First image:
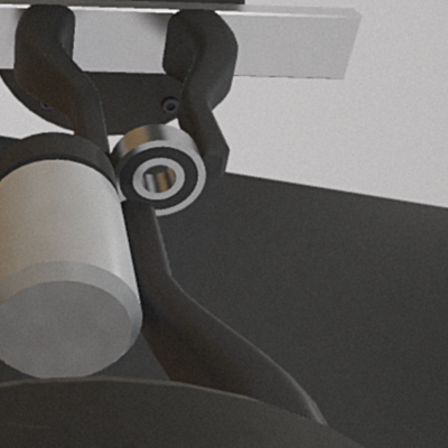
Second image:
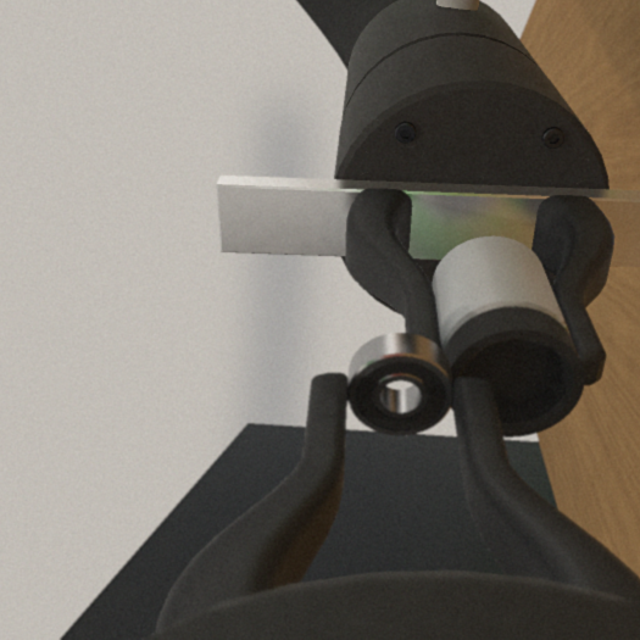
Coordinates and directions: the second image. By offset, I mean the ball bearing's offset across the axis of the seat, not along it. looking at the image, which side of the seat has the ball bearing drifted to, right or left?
left
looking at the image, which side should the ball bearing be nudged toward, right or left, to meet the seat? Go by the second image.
right
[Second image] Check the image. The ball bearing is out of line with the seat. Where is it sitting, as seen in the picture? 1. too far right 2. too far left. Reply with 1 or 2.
2
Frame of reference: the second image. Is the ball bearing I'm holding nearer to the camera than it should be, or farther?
It's nearer than it should be.
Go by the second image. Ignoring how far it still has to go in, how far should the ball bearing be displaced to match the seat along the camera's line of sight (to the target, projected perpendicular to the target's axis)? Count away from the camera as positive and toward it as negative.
+5.7 mm
